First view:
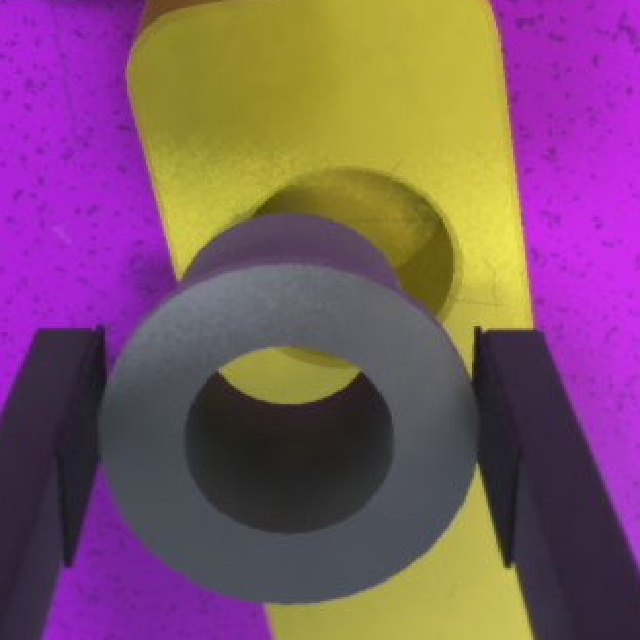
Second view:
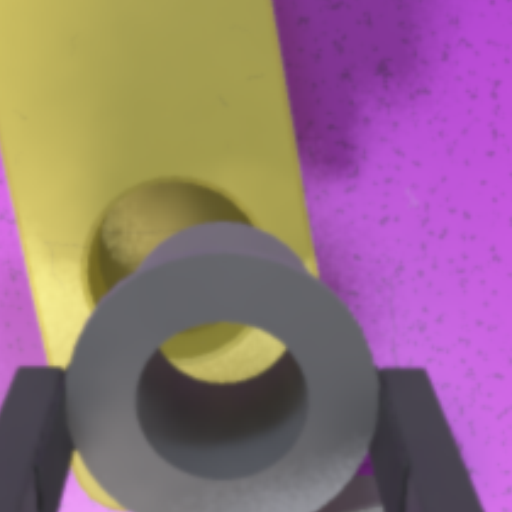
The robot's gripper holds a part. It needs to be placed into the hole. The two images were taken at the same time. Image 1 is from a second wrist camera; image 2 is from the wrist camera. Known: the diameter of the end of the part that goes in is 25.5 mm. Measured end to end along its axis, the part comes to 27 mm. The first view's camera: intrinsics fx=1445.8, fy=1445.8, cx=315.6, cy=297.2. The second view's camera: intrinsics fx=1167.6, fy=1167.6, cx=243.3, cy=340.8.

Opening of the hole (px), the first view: (345, 271)
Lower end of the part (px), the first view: (289, 324)
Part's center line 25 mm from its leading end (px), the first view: (289, 430)
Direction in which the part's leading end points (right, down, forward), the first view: [-0.02, -0.37, 0.93]
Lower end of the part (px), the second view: (222, 315)
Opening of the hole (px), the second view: (176, 272)
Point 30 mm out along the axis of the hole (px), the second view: (171, 310)
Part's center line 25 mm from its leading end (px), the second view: (222, 394)
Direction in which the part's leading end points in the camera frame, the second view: [-0.02, -0.37, 0.93]
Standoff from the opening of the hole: 0.017 m
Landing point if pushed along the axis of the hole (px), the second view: (220, 294)
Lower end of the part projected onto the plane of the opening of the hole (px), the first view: (292, 248)
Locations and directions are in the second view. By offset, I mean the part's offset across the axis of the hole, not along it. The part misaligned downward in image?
Yes
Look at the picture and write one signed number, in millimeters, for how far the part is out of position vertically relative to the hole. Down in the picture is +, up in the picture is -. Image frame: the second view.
+3 mm
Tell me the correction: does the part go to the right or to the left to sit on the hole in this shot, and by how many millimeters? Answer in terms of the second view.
To the left, 6 millimeters
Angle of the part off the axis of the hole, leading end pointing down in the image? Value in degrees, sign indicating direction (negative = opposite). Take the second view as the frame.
-10
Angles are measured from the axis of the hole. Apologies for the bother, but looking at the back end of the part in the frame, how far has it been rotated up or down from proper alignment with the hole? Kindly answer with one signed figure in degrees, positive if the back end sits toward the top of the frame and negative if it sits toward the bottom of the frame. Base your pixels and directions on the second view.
-10°
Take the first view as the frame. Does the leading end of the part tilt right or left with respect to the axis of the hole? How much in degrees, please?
Left, 1 deg
